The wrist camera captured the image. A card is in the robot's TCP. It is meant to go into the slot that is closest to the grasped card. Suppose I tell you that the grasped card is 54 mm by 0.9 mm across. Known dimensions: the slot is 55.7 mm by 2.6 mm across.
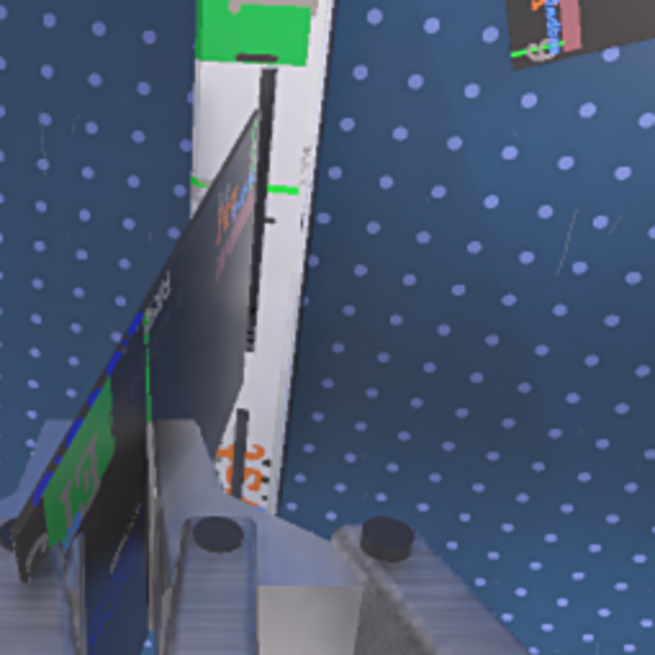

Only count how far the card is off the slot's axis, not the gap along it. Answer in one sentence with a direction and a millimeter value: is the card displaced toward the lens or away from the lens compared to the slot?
It is displaced 1.5 mm away from the lens.

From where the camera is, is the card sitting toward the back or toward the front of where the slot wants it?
back

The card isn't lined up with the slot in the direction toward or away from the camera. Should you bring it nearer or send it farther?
Nearer

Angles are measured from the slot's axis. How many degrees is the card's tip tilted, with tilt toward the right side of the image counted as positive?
5°

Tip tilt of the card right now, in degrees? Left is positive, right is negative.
-5°

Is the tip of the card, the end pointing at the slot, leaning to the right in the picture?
Yes

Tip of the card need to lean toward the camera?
No

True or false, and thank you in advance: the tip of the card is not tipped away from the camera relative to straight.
True
